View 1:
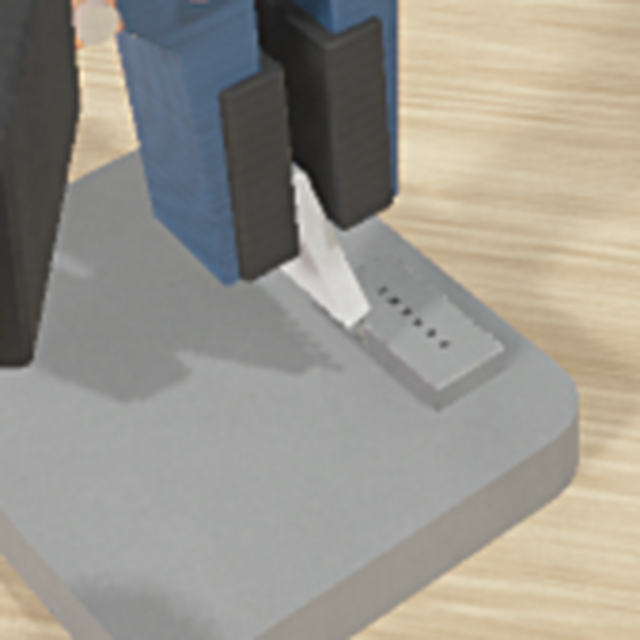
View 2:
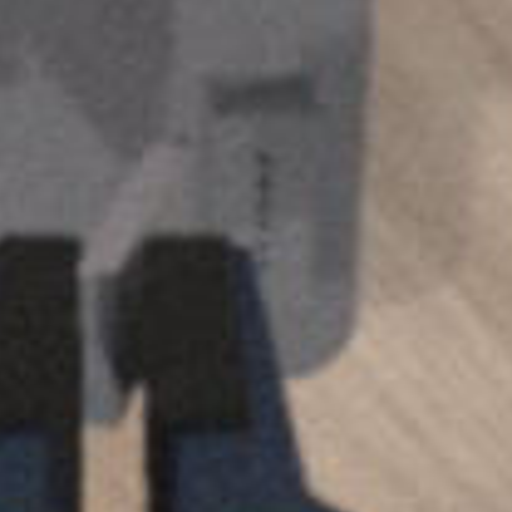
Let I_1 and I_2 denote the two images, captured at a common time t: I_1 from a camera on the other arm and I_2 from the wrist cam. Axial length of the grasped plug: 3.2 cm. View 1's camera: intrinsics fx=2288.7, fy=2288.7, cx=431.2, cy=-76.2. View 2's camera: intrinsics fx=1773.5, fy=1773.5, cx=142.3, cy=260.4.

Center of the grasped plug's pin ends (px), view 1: (336, 316)
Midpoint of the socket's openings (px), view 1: (412, 316)
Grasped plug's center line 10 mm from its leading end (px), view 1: (311, 266)
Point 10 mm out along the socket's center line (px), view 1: (408, 257)
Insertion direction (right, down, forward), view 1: [0.04, 0.82, 0.57]
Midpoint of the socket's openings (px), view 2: (263, 214)
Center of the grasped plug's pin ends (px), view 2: (182, 192)
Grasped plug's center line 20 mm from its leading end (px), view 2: (132, 286)
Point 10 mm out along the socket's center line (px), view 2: (271, 264)
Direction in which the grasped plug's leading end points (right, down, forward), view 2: [0.25, -0.46, 0.85]
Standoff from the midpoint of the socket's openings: 2.4 mm
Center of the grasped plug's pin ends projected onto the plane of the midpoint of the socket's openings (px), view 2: (181, 181)
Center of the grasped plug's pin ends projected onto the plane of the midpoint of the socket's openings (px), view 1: (338, 330)
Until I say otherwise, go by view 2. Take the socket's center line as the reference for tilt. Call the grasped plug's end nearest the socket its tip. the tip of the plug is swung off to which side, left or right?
right
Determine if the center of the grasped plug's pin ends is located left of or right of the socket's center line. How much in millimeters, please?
8.1 mm left
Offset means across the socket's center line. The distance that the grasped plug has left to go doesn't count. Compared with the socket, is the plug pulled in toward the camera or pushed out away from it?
Pulled in
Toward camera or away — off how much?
5.0 mm toward the camera.
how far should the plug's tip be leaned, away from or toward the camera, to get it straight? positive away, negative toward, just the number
-5°
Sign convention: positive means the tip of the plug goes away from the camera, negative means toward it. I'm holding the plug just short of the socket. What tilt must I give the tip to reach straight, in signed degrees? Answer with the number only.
-5
